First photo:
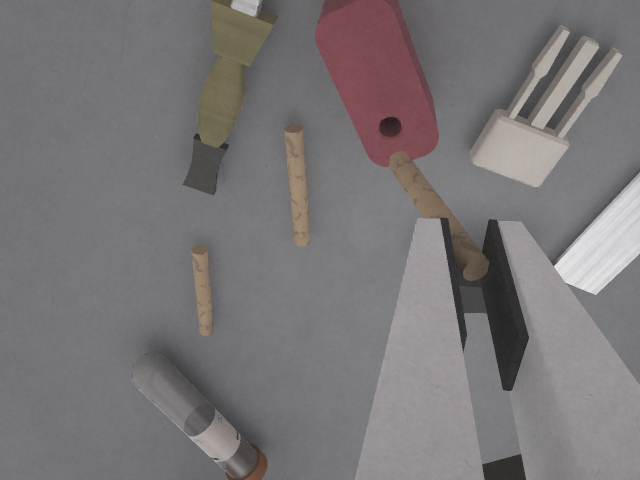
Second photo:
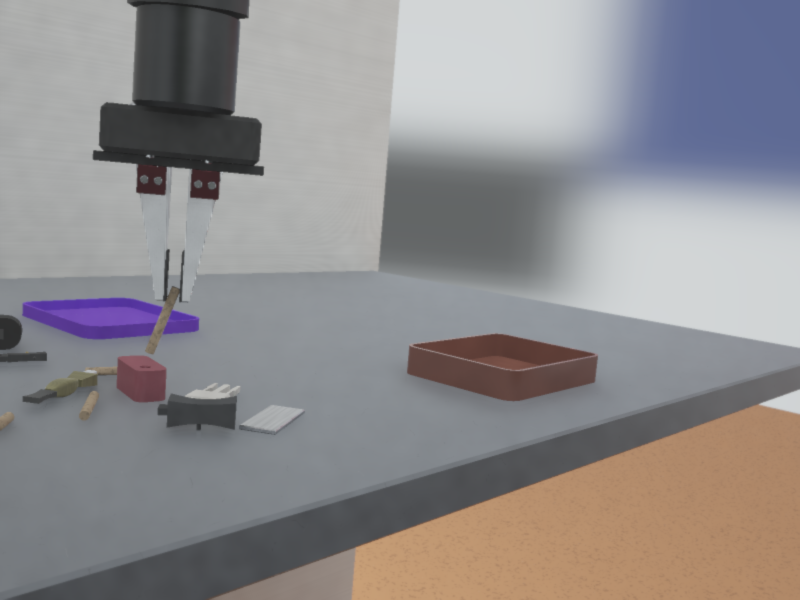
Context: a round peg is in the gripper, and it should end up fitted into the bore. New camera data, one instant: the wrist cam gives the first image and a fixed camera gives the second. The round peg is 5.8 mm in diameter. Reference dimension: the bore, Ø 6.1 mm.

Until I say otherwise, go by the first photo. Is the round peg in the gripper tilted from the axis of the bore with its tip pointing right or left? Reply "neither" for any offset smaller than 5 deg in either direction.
left
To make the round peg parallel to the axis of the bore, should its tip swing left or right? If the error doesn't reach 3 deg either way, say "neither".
right
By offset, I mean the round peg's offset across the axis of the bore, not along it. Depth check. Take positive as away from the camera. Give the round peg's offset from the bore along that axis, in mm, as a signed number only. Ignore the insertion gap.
+4.3
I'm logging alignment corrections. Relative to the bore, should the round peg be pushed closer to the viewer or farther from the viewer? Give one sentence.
It should be pushed closer to the viewer.
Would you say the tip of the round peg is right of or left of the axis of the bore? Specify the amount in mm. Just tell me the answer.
right, 1.9 mm
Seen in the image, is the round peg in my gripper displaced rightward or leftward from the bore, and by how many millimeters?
Rightward, 1.9 mm
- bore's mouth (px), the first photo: [390, 128]
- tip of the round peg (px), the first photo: [398, 161]
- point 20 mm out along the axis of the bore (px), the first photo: [390, 166]
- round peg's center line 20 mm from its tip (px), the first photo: [428, 202]
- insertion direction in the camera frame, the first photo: [0.08, -0.62, 0.78]
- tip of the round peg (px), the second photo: [149, 352]
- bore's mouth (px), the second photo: [145, 366]
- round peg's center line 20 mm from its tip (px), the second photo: [161, 323]
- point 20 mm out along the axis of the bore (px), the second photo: [146, 335]
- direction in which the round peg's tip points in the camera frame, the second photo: [-0.40, 0.92, 0.04]
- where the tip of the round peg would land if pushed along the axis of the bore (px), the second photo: [148, 368]
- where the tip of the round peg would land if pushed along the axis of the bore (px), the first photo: [397, 142]
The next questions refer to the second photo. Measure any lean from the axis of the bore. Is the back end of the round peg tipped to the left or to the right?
right
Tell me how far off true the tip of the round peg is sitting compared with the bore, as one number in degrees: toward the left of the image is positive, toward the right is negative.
19°
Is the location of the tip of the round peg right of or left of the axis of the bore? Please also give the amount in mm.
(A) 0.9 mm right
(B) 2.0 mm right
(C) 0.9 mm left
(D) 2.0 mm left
B
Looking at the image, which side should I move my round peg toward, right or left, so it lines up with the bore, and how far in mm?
Left, 2.0 mm
